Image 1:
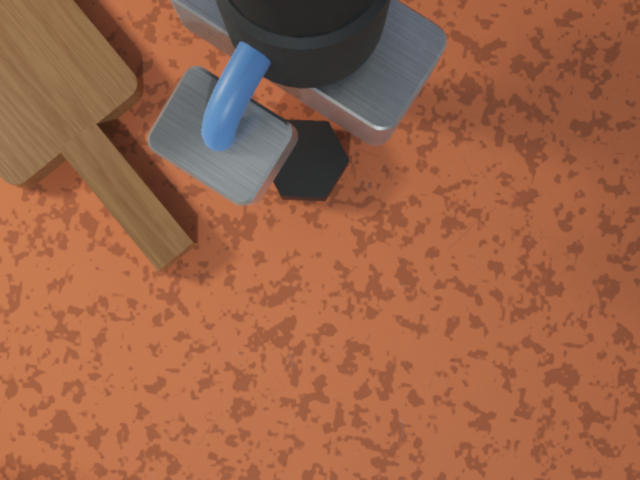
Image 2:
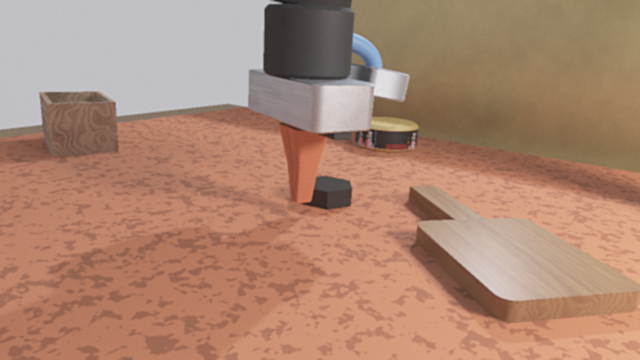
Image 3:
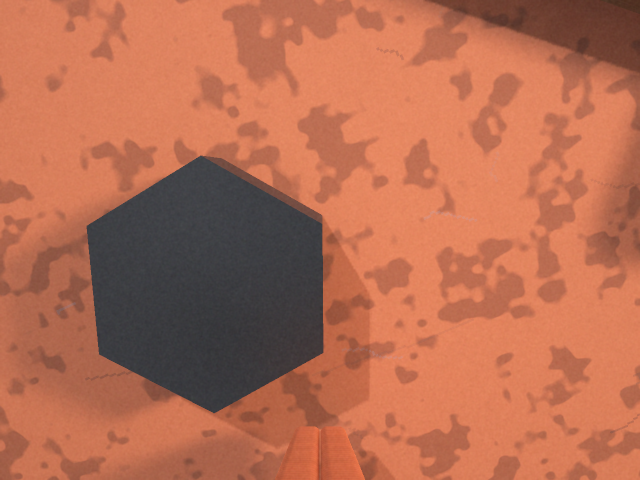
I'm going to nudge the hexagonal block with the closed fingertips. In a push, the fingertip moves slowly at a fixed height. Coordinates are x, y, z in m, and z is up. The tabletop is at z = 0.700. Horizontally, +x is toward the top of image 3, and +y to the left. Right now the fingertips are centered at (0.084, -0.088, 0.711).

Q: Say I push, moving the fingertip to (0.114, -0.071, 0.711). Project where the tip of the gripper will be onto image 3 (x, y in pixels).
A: (240, 327)

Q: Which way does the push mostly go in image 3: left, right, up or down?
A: up

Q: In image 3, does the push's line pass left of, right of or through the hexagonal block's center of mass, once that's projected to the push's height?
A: Through it

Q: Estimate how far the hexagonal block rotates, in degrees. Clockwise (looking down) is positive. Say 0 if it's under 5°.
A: 0
